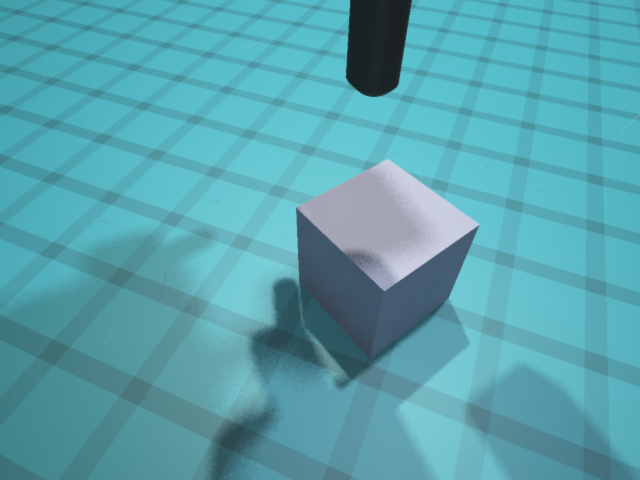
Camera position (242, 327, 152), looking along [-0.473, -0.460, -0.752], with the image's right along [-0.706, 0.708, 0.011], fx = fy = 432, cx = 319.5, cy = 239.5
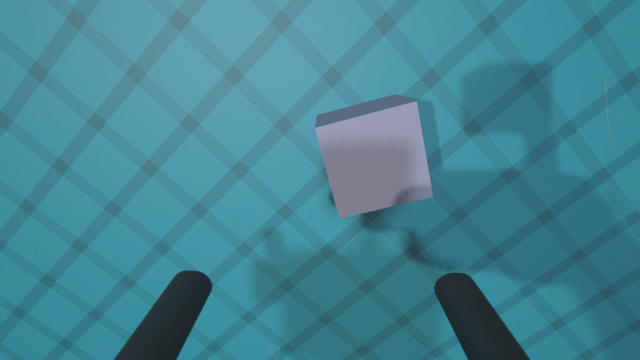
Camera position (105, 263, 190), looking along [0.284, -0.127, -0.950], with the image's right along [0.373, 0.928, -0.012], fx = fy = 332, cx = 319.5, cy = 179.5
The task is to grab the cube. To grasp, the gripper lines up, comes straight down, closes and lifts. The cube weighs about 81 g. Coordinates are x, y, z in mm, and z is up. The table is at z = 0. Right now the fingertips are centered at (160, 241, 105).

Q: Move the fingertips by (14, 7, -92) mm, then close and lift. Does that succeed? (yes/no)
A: no

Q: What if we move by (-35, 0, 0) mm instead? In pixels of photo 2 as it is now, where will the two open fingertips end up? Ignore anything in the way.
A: (154, 179) and (396, 180)

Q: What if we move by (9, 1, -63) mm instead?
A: (265, 217) and (399, 218)
